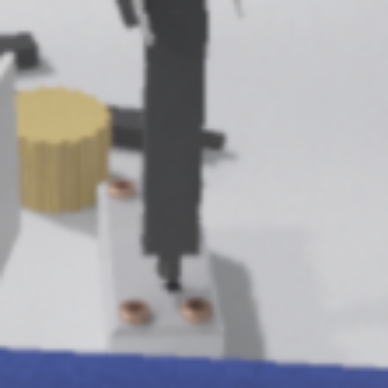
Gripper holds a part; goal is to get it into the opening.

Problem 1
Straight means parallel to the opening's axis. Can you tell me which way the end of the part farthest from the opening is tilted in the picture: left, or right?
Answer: Left

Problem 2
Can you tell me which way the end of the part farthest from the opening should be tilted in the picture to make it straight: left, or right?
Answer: Right

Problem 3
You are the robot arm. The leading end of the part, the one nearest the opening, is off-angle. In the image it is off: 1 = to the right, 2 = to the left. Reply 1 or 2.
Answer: 1

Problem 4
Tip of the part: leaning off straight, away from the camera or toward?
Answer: Toward

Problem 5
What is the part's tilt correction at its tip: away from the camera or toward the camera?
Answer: The tip needs 8° away from the camera.
